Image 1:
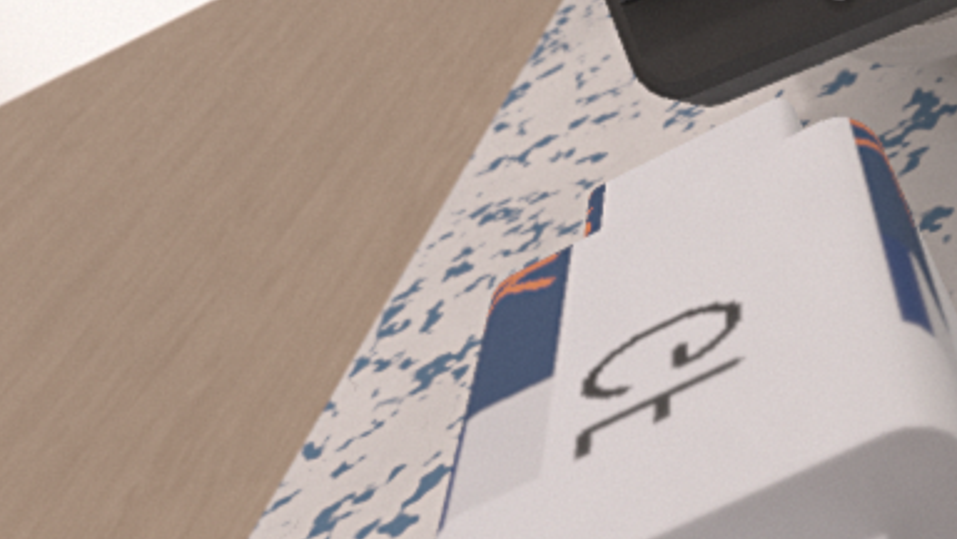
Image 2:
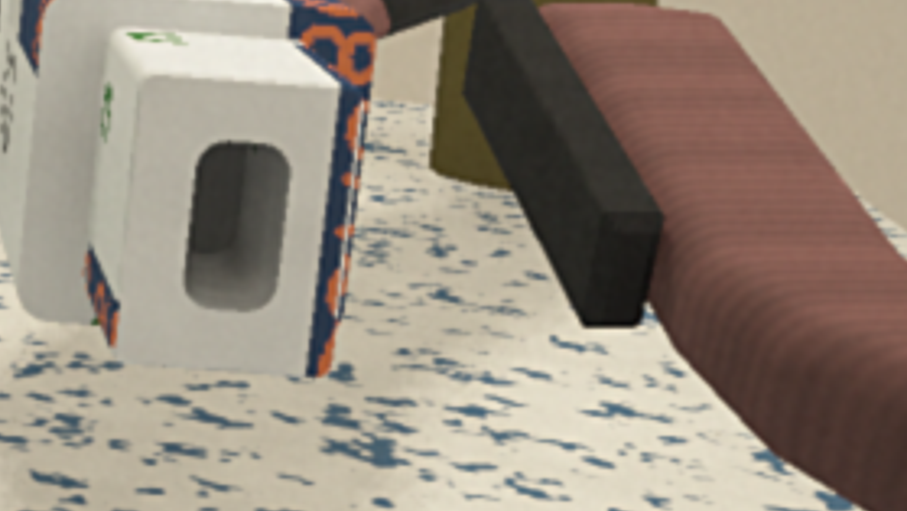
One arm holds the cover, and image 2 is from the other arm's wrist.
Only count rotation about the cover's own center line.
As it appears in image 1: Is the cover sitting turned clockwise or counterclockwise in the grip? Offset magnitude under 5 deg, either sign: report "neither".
Counterclockwise
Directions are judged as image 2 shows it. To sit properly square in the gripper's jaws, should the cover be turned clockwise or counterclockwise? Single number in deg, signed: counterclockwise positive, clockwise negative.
25
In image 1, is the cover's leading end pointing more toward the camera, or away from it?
Away
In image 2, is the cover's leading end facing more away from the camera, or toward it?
Toward
